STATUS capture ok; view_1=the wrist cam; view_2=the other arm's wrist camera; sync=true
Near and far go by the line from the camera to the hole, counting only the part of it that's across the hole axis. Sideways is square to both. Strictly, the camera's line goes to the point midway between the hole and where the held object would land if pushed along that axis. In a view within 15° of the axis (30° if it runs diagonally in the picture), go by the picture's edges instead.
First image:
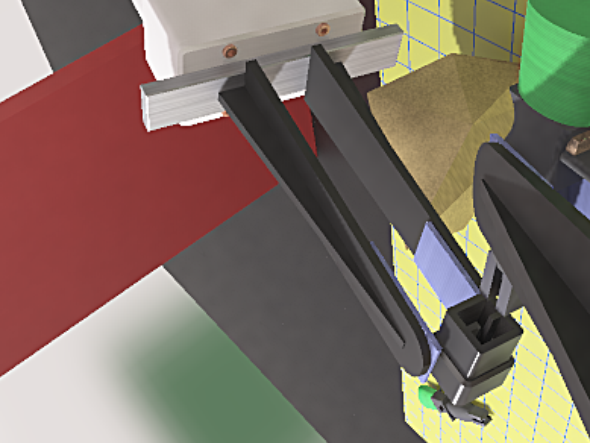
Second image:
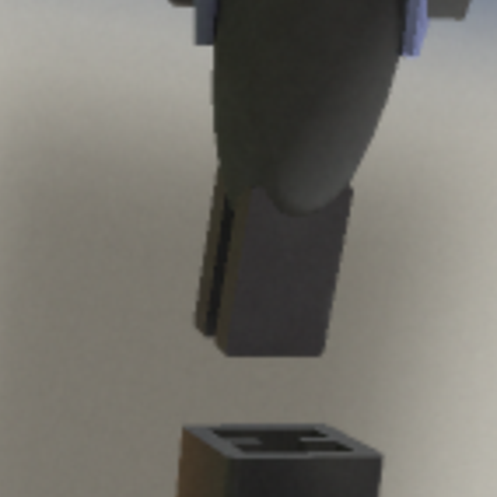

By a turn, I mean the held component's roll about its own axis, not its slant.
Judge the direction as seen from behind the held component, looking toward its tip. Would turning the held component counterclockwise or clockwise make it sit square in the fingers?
Clockwise
